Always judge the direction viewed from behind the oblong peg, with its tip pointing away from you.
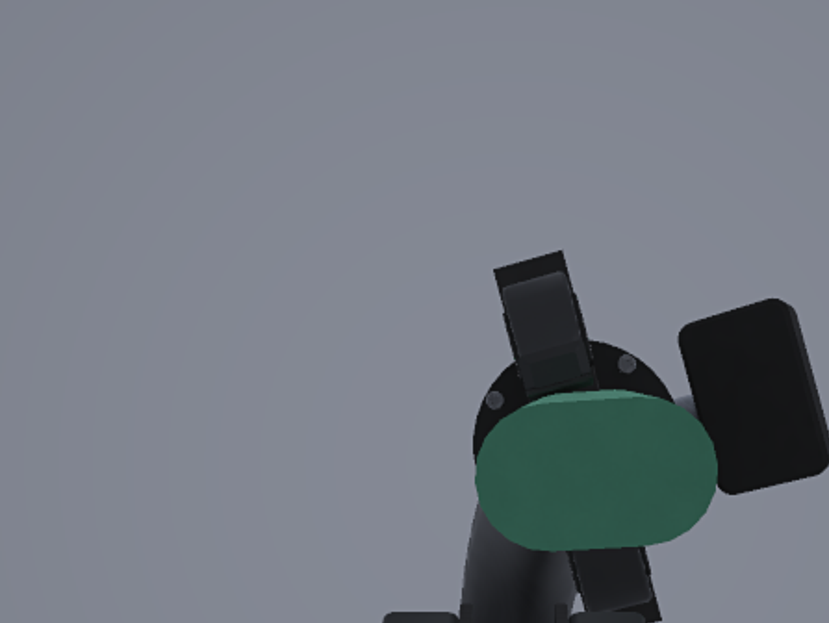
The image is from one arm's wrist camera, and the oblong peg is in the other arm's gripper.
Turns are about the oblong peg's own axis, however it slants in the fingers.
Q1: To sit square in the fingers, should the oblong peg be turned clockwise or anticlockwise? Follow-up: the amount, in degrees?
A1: Clockwise, 11°
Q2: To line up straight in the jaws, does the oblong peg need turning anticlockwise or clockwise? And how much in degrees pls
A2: Clockwise, 11°
